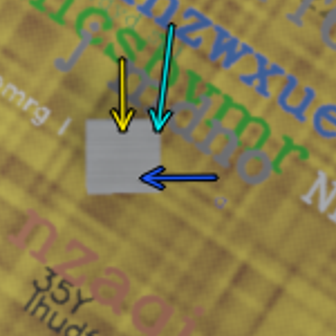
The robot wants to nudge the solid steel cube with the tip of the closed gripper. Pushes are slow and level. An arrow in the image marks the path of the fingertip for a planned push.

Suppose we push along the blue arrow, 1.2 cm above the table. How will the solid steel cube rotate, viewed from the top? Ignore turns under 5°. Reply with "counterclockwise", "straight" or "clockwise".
clockwise
